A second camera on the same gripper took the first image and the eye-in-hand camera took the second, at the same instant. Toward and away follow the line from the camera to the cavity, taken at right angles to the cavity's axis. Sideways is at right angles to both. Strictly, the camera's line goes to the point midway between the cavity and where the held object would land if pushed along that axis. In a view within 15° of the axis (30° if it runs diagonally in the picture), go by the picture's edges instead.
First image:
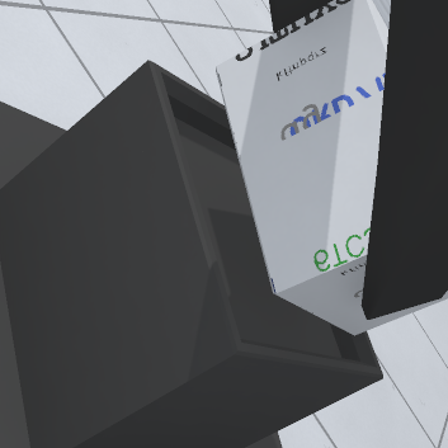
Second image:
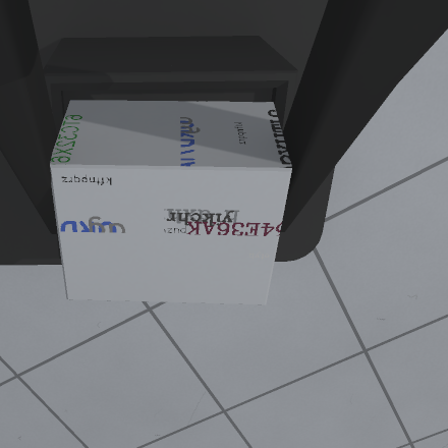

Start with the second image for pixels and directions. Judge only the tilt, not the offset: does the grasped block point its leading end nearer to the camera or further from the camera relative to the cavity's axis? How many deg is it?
nearer, 8°
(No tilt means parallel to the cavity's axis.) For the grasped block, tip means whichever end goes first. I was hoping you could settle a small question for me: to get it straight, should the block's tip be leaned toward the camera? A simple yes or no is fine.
No
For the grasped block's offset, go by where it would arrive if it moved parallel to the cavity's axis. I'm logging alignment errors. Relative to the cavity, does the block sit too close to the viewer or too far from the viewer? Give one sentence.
It sits too close to the viewer.
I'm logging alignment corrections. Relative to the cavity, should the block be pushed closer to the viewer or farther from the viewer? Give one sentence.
It should be pushed farther from the viewer.
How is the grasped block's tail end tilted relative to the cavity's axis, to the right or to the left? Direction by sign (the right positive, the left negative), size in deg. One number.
-5
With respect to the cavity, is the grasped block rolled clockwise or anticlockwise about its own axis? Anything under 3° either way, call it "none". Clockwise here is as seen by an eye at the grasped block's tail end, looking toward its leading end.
none
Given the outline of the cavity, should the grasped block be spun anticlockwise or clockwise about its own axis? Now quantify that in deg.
0°
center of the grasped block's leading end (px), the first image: (286, 209)
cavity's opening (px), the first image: (275, 228)
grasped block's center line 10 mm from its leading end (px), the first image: (347, 181)
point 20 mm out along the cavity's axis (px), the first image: (382, 157)
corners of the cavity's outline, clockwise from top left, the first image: (171, 85), (295, 158), (369, 357), (246, 332)
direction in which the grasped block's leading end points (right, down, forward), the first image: [-0.88, 0.37, 0.30]
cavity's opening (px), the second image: (167, 174)
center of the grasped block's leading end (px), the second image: (169, 168)
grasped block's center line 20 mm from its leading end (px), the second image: (167, 230)
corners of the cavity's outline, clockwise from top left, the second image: (59, 92), (278, 89), (259, 243), (72, 246)
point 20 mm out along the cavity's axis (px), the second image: (173, 217)
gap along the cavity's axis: 0.0043 m
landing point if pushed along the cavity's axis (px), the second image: (167, 161)
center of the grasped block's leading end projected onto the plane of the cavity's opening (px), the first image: (265, 224)
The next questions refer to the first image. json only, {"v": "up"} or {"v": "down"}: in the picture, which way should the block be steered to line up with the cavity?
{"v": "down"}
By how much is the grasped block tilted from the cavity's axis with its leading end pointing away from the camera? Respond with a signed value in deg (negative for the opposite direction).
-6
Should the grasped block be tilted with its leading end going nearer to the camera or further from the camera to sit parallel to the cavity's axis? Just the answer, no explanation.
further
